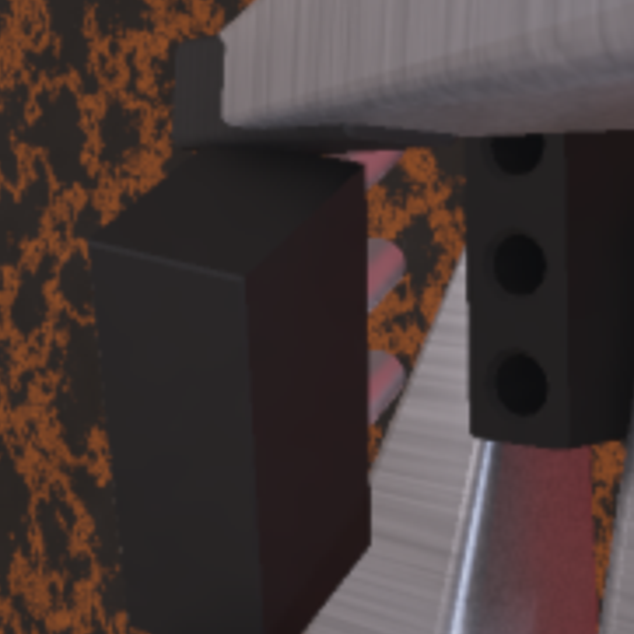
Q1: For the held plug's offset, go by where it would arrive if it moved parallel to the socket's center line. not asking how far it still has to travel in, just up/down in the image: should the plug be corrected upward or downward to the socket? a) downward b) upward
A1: a

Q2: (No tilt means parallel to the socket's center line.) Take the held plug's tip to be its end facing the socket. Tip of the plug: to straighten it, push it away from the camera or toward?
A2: Toward

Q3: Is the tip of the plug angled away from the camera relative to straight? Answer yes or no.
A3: yes

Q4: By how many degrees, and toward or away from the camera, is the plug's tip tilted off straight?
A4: 11 degrees, away from the camera.

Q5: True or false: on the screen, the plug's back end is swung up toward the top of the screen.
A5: False

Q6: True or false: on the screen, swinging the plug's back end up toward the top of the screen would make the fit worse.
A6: False

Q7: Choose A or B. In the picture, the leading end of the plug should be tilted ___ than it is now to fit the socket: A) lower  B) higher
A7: A

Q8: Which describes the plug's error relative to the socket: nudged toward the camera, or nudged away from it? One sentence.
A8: It's nudged toward the camera.

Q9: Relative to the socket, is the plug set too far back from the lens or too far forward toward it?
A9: Too far forward toward the lens, 2.6 mm.

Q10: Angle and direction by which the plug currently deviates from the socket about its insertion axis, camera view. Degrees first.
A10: 16° clockwise

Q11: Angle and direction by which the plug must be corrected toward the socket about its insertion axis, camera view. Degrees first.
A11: 16° counterclockwise

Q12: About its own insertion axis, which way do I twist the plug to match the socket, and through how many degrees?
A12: Counterclockwise, through 16 degrees.

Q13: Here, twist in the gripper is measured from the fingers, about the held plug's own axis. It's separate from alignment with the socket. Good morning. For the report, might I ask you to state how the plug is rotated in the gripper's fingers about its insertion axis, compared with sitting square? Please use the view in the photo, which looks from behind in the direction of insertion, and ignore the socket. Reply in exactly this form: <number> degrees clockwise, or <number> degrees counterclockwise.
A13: 11 degrees clockwise
